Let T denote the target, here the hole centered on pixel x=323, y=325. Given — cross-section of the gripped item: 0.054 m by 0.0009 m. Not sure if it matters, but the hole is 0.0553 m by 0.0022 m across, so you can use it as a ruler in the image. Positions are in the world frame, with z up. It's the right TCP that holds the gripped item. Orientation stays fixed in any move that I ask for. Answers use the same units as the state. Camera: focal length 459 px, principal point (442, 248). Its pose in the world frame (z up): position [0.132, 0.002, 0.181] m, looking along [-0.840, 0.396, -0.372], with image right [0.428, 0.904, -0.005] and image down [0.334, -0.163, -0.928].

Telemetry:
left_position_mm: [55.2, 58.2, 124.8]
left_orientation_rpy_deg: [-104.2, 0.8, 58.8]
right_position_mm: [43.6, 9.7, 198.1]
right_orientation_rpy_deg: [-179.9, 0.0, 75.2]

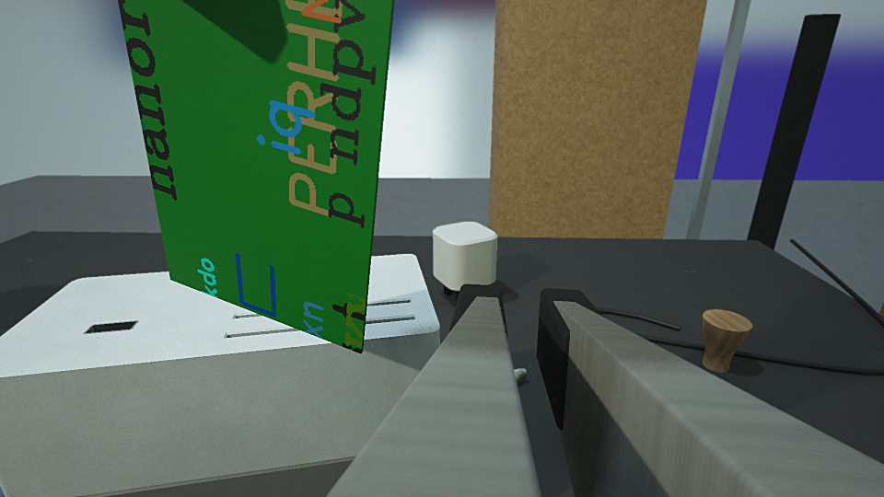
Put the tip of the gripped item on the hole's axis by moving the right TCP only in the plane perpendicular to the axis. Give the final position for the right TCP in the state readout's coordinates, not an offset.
[26.3, 26.5, 198.1]

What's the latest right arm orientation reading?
[-179.9, 0.0, 75.2]

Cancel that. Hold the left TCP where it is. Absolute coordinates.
[55.2, 58.2, 124.8]
